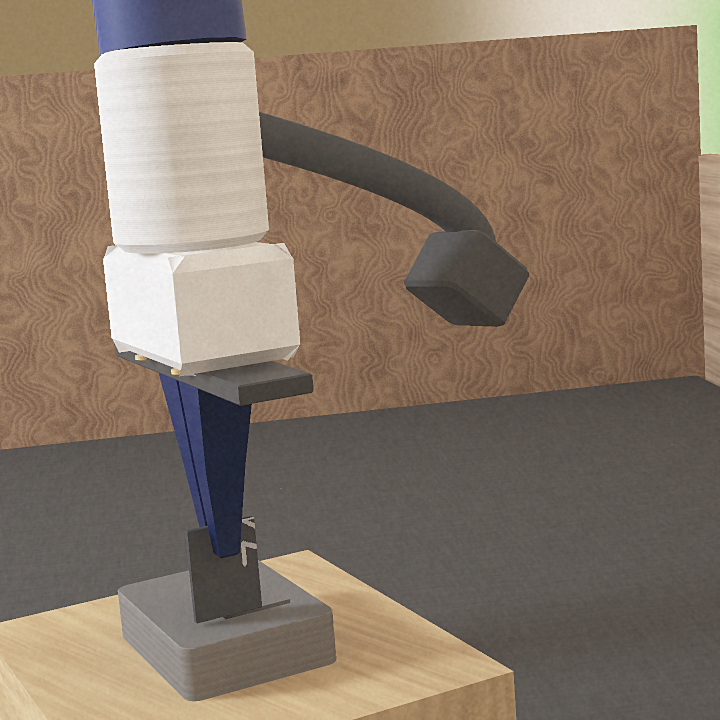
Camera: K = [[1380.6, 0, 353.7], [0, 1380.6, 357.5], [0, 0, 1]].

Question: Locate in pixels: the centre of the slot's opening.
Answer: [258, 609]
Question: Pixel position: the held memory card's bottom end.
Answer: [228, 614]
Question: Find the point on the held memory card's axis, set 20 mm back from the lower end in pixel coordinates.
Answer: [223, 558]
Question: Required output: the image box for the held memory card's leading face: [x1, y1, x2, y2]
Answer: [194, 605, 262, 623]
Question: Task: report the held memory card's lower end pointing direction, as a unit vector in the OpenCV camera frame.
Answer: [0.07, 0.98, 0.18]
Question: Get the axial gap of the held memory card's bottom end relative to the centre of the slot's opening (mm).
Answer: 1.2 mm
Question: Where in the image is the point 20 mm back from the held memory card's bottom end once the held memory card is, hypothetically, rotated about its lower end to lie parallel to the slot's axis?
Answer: [222, 558]
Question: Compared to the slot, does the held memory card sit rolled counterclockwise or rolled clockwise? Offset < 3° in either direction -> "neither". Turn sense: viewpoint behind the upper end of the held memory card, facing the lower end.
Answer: neither
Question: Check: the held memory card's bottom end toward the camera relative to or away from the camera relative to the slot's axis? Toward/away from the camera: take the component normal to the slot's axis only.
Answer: toward
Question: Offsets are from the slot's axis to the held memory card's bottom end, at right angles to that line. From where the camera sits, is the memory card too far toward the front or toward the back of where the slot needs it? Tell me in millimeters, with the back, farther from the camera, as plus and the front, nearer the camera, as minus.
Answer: -5.3 mm
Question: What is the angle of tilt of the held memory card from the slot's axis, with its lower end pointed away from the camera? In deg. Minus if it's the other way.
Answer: -0.1
